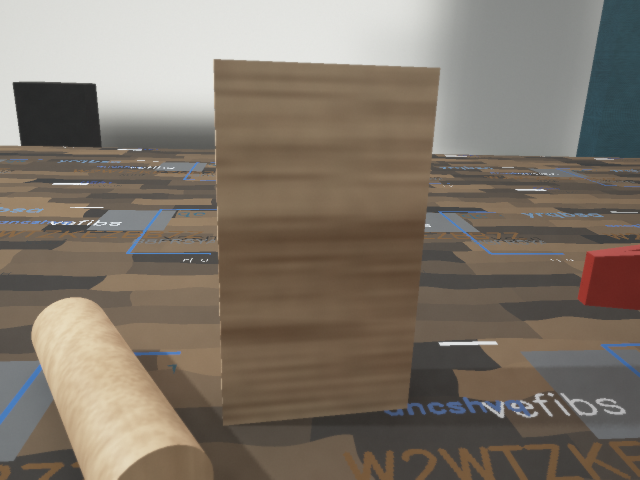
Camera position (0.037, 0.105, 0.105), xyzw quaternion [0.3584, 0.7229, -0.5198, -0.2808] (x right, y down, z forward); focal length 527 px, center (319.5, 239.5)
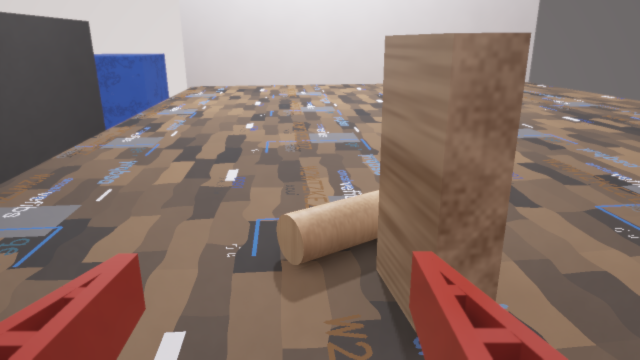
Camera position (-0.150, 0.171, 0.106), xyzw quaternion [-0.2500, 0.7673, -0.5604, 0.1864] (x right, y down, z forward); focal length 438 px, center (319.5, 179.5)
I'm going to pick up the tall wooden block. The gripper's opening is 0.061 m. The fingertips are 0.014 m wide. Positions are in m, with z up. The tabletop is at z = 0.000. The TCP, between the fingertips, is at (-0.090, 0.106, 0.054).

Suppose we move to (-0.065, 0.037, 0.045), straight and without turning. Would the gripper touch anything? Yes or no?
Yes
